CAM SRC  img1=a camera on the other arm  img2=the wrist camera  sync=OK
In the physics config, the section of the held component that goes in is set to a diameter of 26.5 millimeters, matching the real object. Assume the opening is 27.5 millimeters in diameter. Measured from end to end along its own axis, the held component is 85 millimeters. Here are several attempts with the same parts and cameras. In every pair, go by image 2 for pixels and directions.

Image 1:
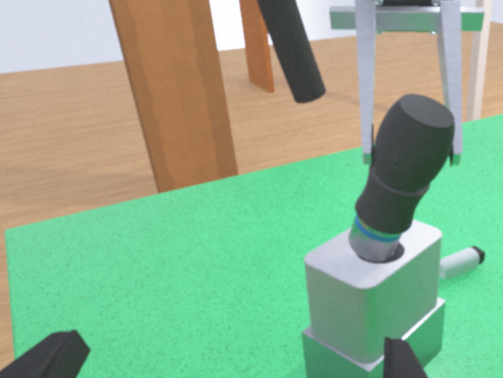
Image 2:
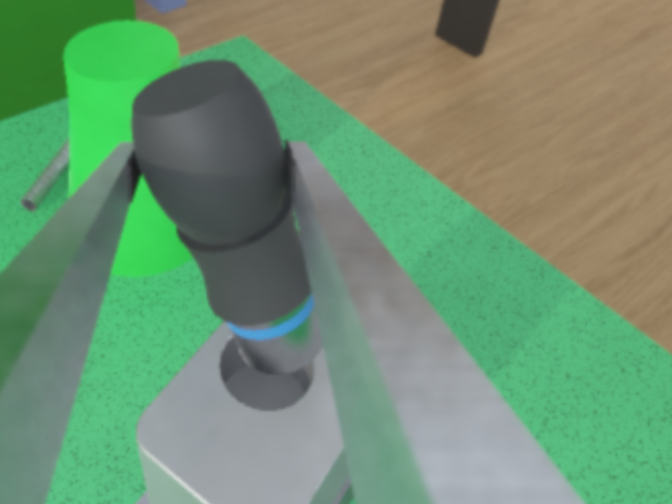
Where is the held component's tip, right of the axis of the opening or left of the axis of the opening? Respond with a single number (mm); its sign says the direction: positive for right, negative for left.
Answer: +4.2
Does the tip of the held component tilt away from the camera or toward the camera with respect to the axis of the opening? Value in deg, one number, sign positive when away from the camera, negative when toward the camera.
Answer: -8
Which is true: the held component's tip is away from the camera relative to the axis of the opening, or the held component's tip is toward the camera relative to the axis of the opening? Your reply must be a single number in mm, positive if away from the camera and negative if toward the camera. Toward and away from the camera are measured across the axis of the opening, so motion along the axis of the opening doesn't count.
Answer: +5.1
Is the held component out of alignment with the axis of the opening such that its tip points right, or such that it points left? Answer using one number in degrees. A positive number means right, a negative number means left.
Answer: +19

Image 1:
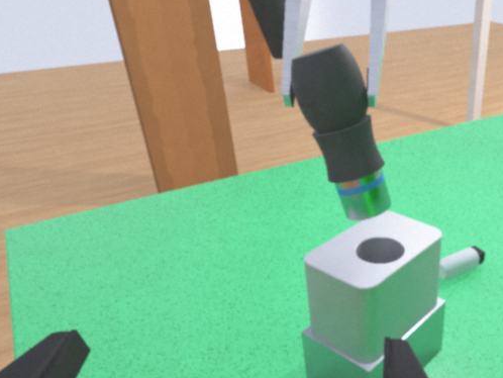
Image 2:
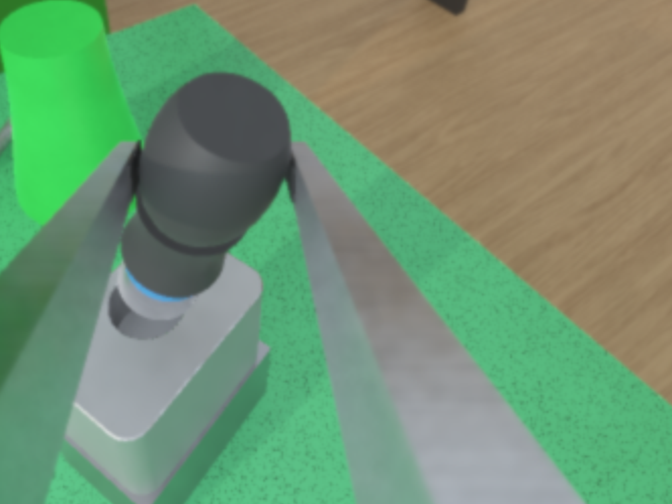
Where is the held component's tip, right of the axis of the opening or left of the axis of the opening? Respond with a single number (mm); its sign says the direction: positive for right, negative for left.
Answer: +4.7
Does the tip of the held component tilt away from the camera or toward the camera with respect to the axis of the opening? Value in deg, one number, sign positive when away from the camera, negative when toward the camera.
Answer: +10
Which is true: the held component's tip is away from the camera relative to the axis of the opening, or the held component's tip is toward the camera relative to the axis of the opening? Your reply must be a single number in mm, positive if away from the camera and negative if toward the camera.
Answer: -6.9
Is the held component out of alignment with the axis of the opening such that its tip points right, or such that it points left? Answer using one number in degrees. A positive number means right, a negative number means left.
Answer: -15

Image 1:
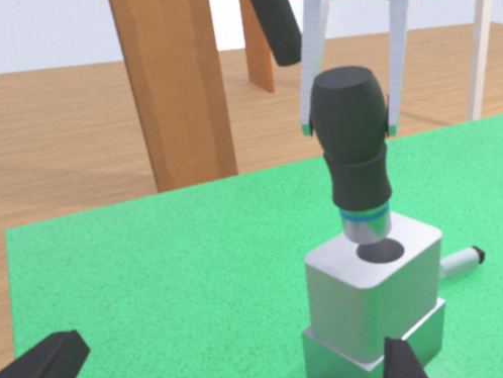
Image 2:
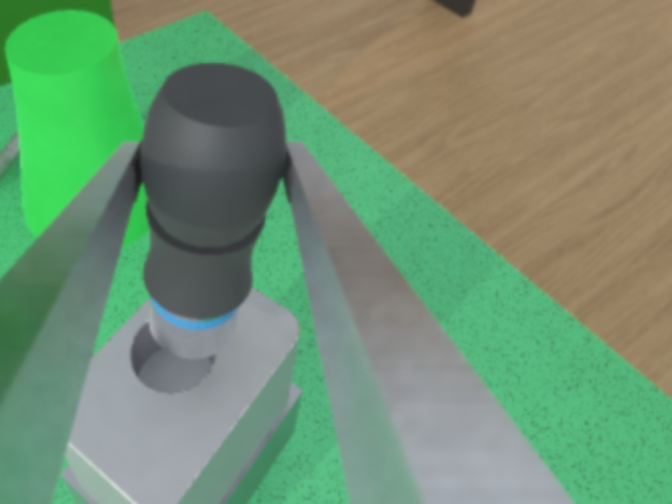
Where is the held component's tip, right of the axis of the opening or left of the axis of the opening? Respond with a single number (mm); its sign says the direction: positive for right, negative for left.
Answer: +6.7
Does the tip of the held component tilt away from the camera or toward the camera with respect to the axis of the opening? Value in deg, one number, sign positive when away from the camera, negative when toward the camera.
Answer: -6
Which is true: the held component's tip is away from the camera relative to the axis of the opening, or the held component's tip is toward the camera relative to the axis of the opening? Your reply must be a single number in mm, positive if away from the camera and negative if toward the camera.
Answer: +0.9
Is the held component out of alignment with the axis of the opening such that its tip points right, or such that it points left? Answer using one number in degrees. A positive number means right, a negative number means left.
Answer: -7

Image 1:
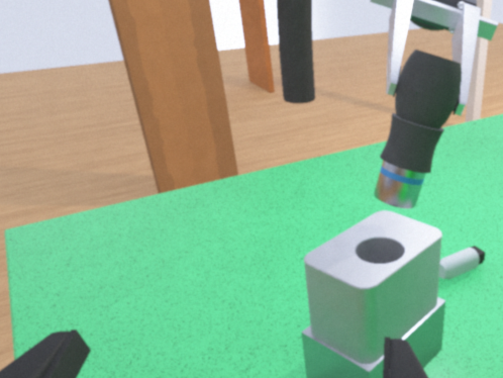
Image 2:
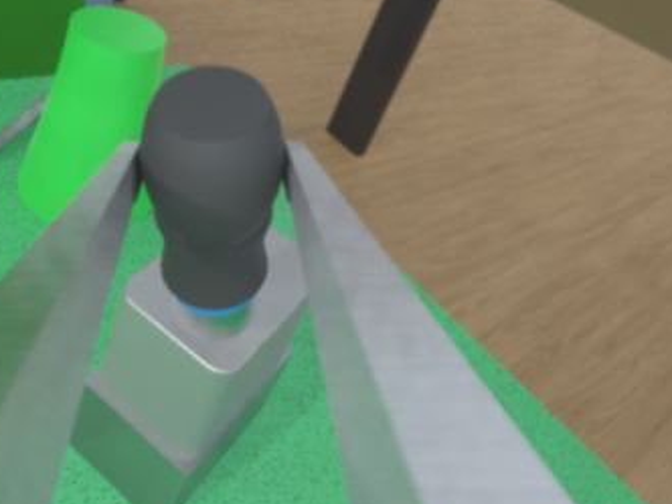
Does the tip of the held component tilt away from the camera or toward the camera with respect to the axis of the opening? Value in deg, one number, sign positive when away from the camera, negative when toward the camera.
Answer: +15
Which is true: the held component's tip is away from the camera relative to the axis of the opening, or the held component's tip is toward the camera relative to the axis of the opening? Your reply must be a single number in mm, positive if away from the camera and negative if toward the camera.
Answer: -33.9
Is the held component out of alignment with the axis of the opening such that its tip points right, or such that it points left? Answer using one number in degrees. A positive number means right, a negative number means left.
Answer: +12
